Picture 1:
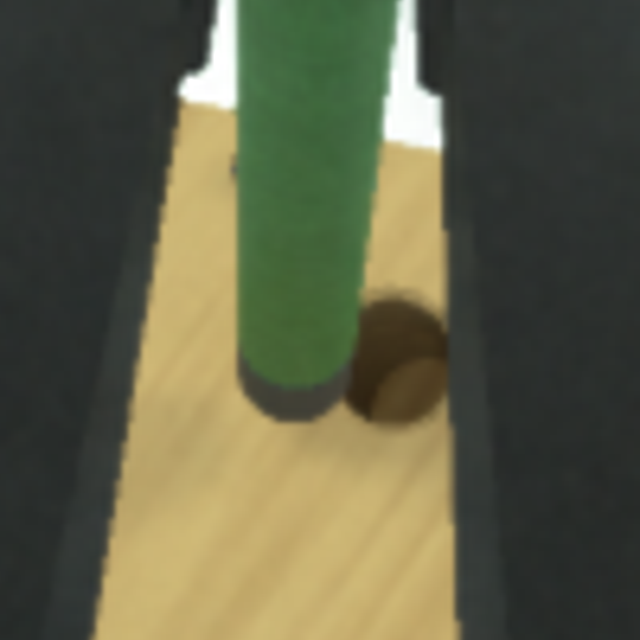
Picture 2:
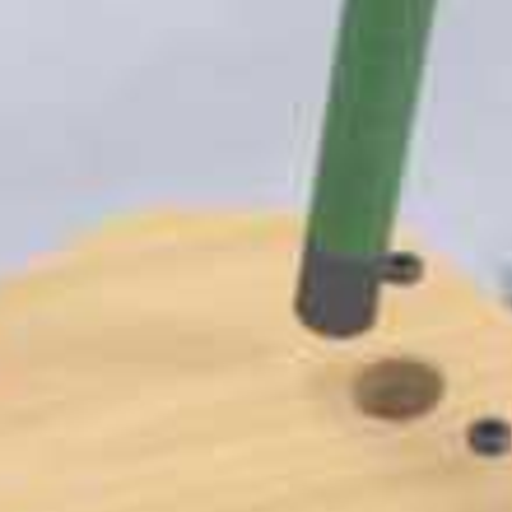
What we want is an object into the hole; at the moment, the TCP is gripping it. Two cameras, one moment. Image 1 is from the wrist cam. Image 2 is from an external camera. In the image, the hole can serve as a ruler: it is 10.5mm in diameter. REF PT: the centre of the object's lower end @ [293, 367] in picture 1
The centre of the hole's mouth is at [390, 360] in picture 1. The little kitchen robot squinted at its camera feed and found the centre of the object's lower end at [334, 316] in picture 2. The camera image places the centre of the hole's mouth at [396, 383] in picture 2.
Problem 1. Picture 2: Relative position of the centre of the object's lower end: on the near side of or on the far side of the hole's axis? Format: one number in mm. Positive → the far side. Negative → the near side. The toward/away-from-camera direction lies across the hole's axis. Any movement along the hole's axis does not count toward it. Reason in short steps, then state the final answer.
Leading end at [334, 316], hole at [396, 383]
Gap along the axis ≈ 8.1 mm
Pushed straight in, it lands at [336, 369]
Its miss has a component of 16.7 px to the far side
Scale that way ≈ 6.01 px/mm
Offset = 16.7 / 6.01 = 2.8 mm
=> 2.8
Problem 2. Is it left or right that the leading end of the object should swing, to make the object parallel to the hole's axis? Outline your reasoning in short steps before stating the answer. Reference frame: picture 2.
Leading end at [334, 316]
30 mm back along its center line: [370, 109]
If it were straight, that would be at [322, 100]
The difference has a component of 47.4 px right
At about 9.61 px/mm, that's 47.4 / 9.61 = 4.9 mm
Its top leans asin(4.9 / 30) = 9° that way, so its leading end points left
=> Right
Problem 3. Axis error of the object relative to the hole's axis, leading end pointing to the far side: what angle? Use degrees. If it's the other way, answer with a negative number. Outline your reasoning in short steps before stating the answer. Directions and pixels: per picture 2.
If it were straight, the object would be seen about 49° from end-on
It's seen about 46° from end-on
Its top leans 49 - 46 = 3° to the near side, so its leading end points to the far side
=> 3
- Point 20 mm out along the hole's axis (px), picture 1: [360, 314]
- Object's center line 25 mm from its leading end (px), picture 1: [299, 286]
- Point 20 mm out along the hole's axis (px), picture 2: [391, 247]
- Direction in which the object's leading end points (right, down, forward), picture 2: [-0.12, 0.72, 0.68]
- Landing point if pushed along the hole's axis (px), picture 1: [307, 384]
